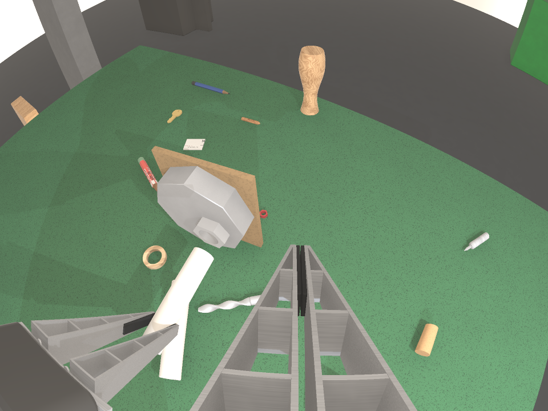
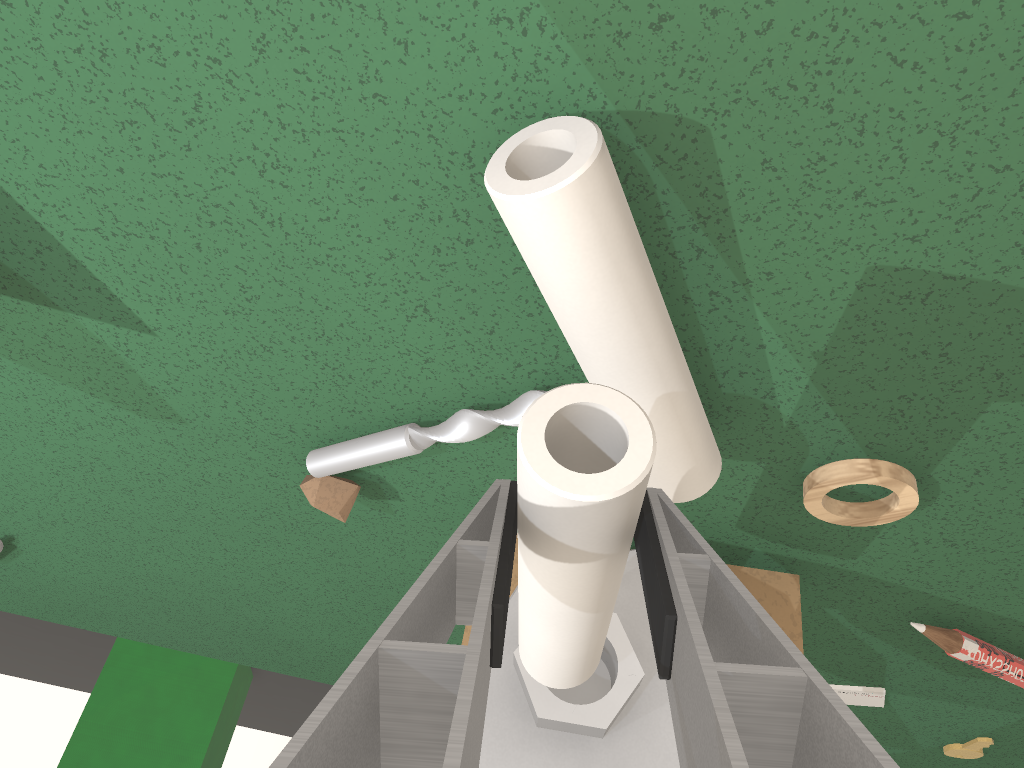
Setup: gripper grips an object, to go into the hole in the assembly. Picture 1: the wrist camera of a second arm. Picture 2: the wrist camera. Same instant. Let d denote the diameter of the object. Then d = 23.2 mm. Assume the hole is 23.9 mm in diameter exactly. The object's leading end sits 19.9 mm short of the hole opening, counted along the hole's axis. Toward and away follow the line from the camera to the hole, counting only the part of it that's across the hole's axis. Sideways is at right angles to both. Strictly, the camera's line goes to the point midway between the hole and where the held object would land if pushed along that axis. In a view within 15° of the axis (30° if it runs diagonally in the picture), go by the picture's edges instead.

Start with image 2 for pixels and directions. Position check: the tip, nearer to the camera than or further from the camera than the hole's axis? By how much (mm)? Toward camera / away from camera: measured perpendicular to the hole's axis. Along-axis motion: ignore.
2.5 mm nearer
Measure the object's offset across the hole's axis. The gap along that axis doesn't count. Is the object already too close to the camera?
Yes
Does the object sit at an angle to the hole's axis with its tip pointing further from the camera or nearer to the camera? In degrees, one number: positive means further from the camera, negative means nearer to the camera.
0
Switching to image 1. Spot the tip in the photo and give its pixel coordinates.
(203, 253)
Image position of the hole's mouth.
(208, 237)
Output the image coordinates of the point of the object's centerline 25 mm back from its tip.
(191, 274)
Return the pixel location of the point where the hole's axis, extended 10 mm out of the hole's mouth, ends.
(203, 244)
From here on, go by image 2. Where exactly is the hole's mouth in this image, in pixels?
(578, 663)
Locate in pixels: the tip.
(560, 645)
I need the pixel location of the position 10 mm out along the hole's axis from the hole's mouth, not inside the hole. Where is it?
(580, 653)
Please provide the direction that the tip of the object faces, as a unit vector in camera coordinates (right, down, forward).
[0.01, 0.59, 0.81]
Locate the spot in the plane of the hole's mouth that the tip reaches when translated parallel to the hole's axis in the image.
(557, 666)
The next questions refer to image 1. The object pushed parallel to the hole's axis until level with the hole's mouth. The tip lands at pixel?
(213, 238)
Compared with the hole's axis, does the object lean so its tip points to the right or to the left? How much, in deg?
0°
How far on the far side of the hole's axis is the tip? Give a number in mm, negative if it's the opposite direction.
-4.6
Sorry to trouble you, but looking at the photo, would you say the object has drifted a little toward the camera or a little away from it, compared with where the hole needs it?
toward
